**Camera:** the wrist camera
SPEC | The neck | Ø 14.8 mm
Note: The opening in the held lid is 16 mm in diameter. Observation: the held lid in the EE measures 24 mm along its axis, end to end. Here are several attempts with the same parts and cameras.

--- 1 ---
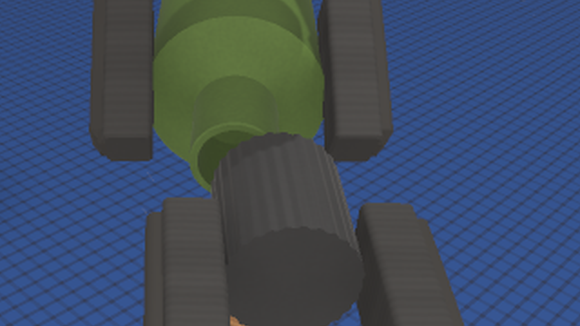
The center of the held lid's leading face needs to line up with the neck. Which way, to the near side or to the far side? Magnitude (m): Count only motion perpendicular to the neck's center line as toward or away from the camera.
near side, 0.0028 m
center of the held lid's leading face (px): (275, 186)

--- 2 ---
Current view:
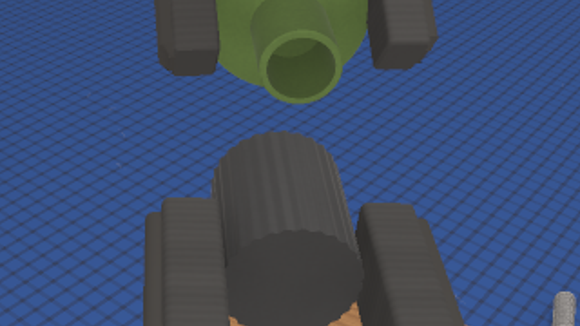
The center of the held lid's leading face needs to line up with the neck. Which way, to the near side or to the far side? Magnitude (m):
near side, 0.0078 m
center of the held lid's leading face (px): (275, 184)

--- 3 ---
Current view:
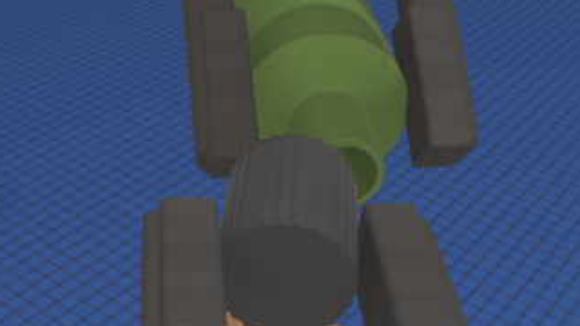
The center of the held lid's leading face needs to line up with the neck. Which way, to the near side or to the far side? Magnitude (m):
far side, 0.0054 m
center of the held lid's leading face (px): (292, 188)

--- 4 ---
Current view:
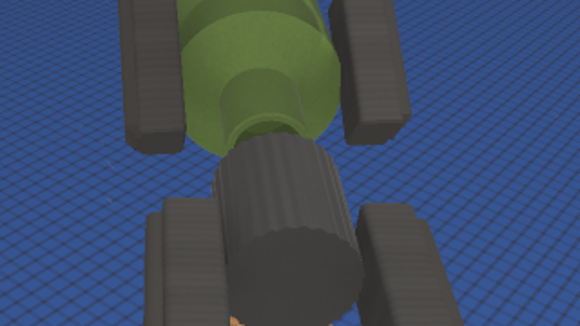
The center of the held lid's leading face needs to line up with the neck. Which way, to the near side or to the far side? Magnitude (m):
0.0000 m
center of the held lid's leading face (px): (275, 186)

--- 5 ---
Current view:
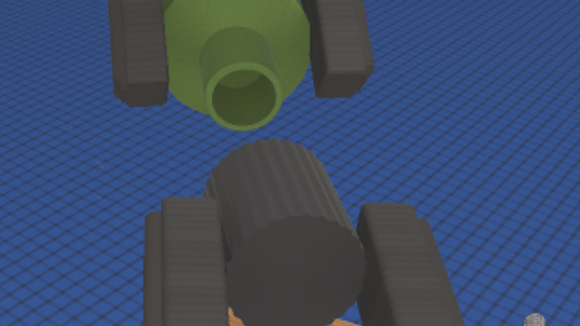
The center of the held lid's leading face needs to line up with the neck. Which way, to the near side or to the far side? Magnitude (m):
near side, 0.0017 m
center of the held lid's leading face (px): (266, 195)

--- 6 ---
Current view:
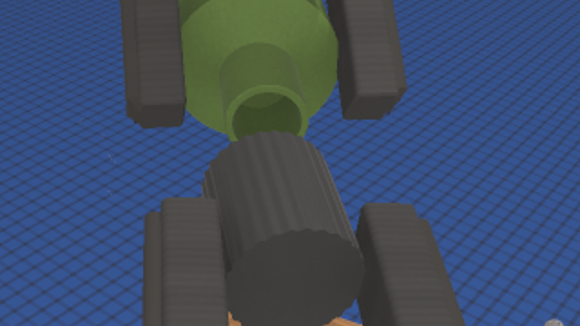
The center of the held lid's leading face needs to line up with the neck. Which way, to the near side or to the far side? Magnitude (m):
near side, 0.0015 m
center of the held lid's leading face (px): (265, 184)
